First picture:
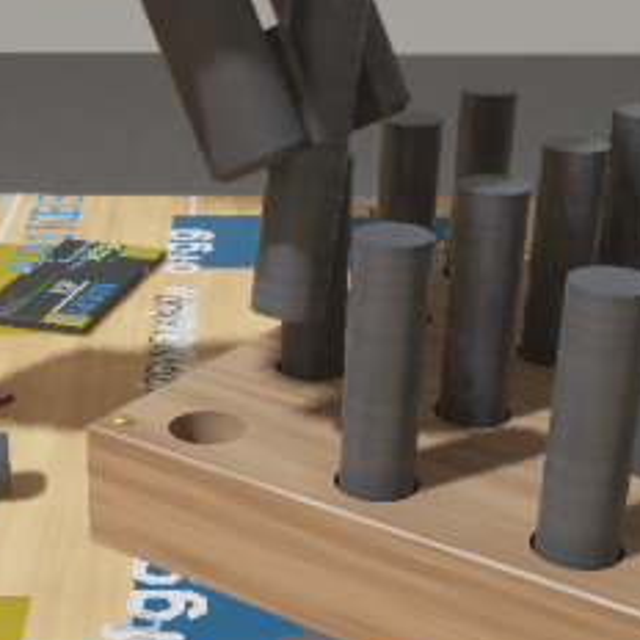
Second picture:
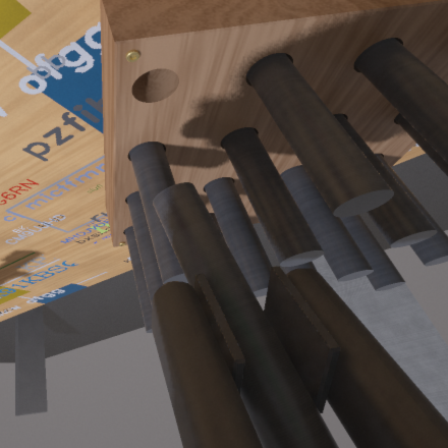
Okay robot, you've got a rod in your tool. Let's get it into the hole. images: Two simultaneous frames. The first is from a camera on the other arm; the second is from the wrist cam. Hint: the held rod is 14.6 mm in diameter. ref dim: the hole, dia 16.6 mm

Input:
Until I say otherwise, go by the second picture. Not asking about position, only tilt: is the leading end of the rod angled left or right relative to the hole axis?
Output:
Left
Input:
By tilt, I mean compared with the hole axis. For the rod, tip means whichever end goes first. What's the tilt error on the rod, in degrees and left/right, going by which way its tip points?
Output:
8° left
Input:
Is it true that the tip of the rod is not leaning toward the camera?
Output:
No
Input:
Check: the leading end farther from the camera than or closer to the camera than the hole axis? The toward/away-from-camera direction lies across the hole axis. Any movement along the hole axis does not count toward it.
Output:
Farther
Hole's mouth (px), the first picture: x=207, y=427
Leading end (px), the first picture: x=286, y=311
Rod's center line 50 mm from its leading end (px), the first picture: x=322, y=45
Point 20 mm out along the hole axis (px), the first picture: x=208, y=339
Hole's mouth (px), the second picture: x=155, y=86
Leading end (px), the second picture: x=173, y=194
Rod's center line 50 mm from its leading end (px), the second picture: x=268, y=385
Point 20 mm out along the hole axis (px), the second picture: x=172, y=133
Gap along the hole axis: 30.5 mm
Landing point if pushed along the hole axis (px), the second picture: x=149, y=121
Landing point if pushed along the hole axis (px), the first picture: x=282, y=453
